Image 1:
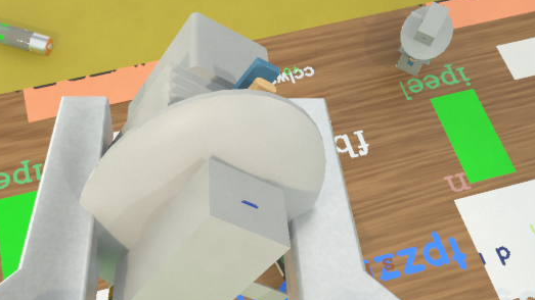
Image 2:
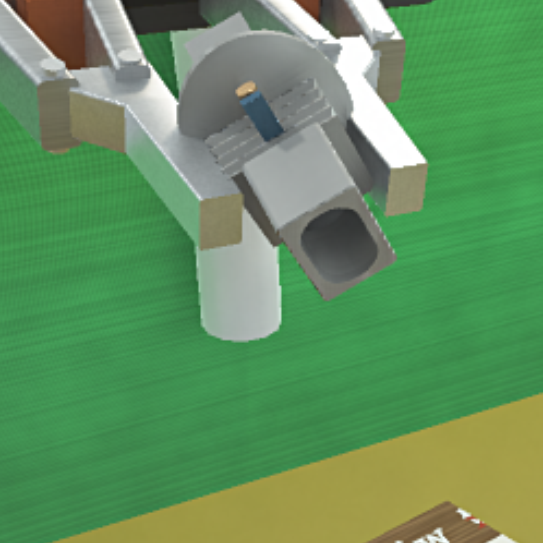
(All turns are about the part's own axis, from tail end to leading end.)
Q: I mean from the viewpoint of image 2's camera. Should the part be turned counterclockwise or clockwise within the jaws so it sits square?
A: clockwise
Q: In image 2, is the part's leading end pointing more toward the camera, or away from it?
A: toward
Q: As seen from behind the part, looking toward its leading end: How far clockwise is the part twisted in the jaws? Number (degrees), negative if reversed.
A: 30
